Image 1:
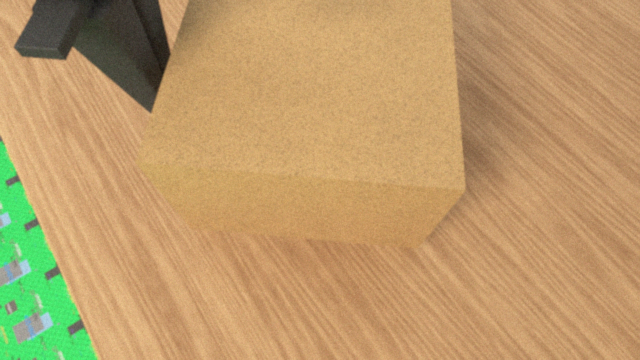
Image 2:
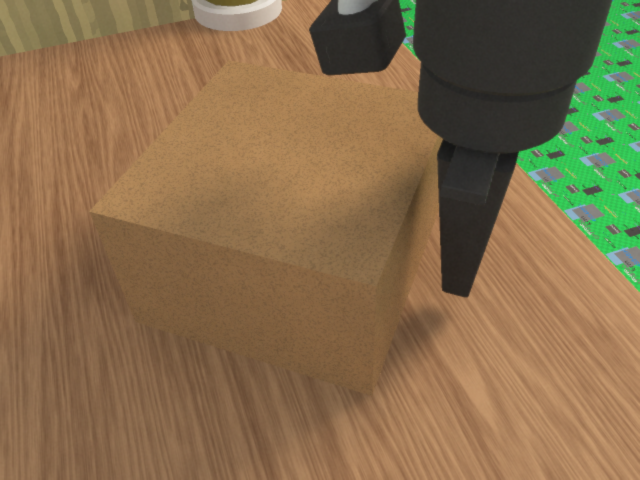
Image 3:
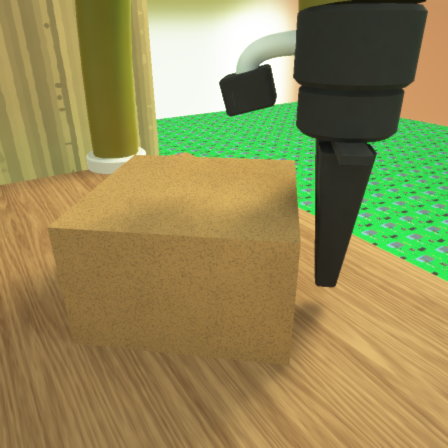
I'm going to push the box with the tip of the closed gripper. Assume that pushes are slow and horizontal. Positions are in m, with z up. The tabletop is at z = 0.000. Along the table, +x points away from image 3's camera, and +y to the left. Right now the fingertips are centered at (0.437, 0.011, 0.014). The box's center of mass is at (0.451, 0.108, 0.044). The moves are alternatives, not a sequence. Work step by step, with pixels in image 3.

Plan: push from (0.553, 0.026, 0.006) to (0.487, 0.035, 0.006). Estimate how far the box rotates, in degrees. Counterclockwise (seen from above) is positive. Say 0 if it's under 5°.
Center of mass: (197, 240)
Path: (283, 224) to (283, 257)
Looking along the push, its line passes 0.067 m left of the center of mass.
Pushing on the left turns it clockwise.
Answer: -19

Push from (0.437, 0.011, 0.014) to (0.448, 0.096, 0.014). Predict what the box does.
Center of mass: (197, 240)
Path: (324, 283) to (214, 274)
Looking along the push, its line passes 0.001 m left of the center of mass.
That leaves almost no lever to turn it.
Answer: It slides along with almost no turn.

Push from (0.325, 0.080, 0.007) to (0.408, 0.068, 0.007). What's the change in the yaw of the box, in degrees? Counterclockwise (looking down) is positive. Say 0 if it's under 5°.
Center of mass: (197, 240)
Path: (240, 417) to (252, 314)
Looking along the push, its line passes 0.046 m right of the center of mass.
Pushing on the right turns it counterclockwise.
Answer: 19
